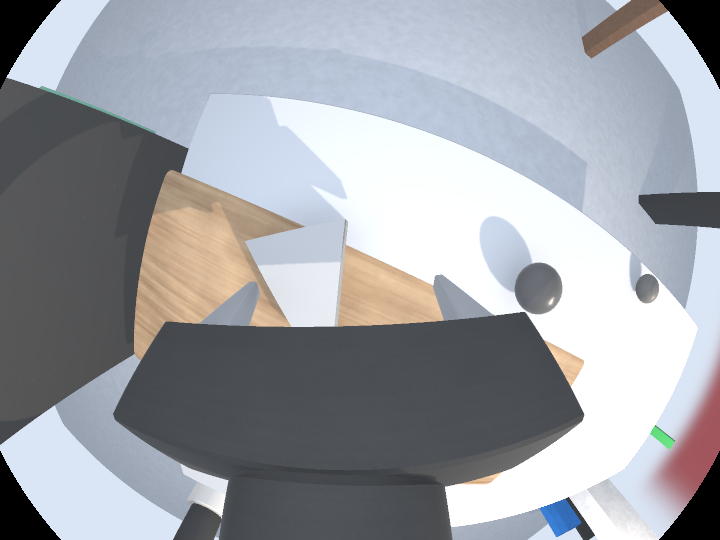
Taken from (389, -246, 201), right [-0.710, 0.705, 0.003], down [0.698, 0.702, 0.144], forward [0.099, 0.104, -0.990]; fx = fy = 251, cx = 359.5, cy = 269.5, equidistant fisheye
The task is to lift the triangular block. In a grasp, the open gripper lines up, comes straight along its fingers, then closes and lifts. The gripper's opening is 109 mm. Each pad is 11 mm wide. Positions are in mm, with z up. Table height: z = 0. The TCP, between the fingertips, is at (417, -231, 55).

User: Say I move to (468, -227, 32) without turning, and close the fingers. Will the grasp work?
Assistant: Yes.

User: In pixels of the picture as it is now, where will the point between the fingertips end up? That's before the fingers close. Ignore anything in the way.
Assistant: (301, 330)

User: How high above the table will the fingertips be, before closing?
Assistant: 32 mm

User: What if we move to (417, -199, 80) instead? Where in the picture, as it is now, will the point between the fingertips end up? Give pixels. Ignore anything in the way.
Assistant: (385, 337)
